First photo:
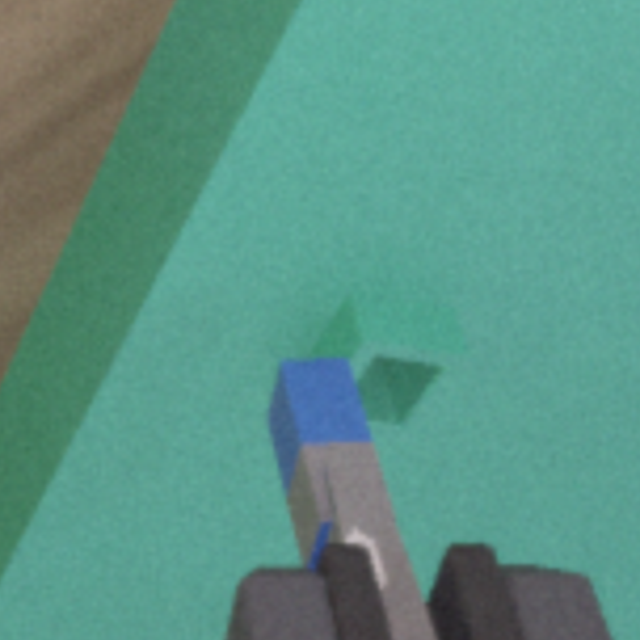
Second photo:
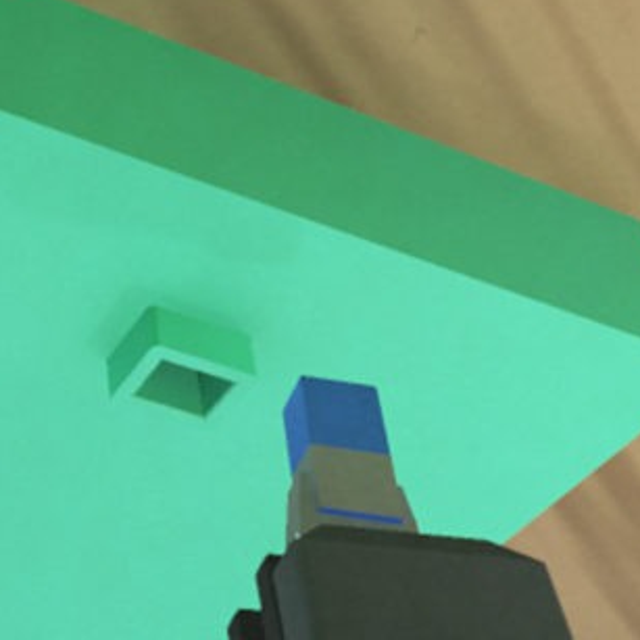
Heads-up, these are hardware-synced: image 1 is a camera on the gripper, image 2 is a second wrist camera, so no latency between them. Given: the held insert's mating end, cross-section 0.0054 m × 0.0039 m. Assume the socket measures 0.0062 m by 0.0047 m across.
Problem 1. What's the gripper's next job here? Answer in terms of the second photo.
Tilt the held insert's tail end 2.3° right, pivoting on its leading end. Twist it 14.5° clockwise, as seen from its tail end. Shift the held insert 10.1 mm left and 3.9 mm away from the camera. Then push it straight in.
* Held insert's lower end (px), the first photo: (305, 386)
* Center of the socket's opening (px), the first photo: (388, 393)
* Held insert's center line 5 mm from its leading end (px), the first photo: (325, 460)
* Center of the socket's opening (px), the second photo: (183, 390)
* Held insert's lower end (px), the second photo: (328, 396)
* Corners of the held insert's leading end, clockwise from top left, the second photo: (299, 373), (376, 385), (356, 419), (281, 408)
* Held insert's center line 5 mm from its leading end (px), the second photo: (339, 457)
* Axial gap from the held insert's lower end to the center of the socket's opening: 5.4 mm
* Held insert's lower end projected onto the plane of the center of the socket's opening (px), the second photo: (315, 337)
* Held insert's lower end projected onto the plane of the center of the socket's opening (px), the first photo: (287, 315)
